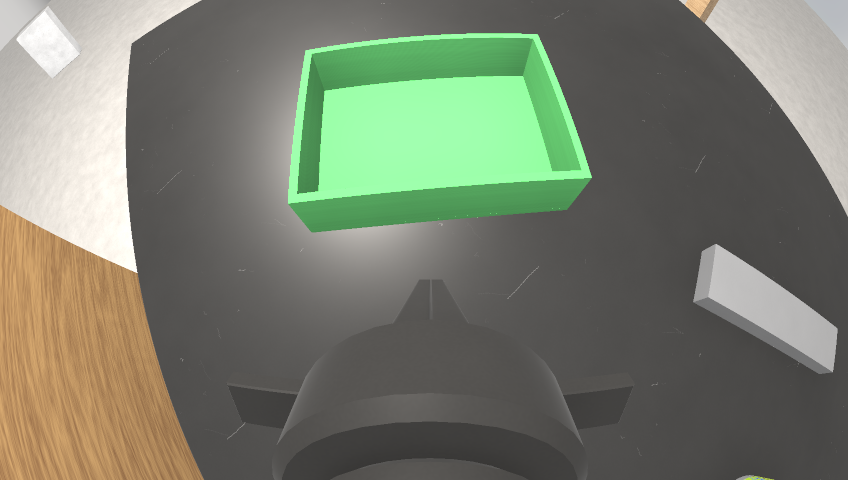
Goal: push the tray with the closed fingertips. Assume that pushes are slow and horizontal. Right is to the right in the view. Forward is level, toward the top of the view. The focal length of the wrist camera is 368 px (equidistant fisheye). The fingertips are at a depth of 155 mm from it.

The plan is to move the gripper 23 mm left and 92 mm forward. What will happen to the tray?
It slides, and turns clockwise by about 30° (seen from above).

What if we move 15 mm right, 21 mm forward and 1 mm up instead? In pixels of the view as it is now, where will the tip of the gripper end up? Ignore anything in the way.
[463, 245]

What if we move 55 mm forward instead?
[430, 178]
